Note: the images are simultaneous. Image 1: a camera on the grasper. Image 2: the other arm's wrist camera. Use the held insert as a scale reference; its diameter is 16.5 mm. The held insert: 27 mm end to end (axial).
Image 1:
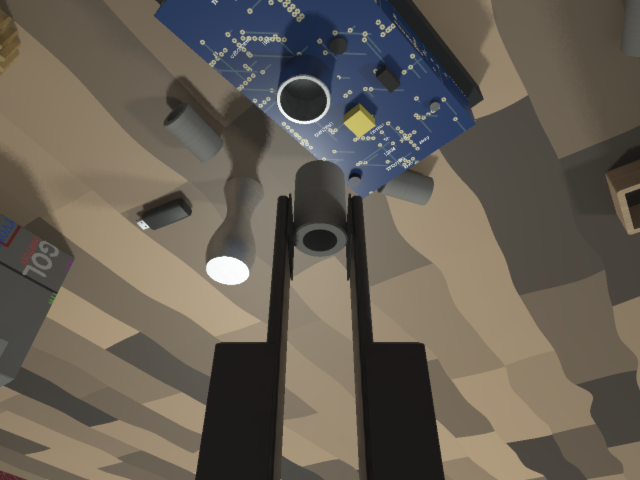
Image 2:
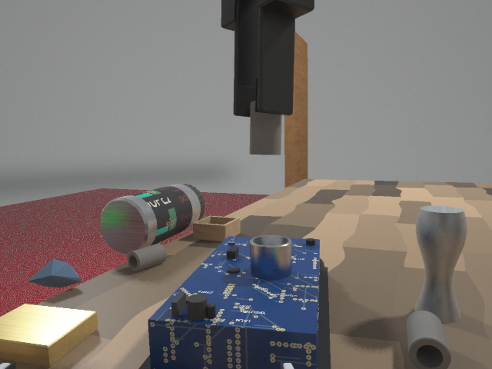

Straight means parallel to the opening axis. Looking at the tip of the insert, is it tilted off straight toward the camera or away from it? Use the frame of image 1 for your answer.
Toward
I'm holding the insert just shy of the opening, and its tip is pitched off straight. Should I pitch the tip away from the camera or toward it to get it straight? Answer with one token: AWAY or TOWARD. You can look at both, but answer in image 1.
AWAY
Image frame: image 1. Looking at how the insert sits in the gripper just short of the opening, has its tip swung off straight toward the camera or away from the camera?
Its tip has swung 4° toward the camera.
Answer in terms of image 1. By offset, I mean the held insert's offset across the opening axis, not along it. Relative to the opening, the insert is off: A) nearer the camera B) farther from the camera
B
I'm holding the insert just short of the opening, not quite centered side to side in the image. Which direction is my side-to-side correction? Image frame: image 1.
Leftward.
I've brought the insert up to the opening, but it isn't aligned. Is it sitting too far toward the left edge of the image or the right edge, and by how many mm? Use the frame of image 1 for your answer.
The right edge, 8 mm
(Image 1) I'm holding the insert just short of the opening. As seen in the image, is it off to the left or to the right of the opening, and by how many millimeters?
To the right, 8 mm
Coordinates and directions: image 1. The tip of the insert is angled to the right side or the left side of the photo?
It is angled to the left side.
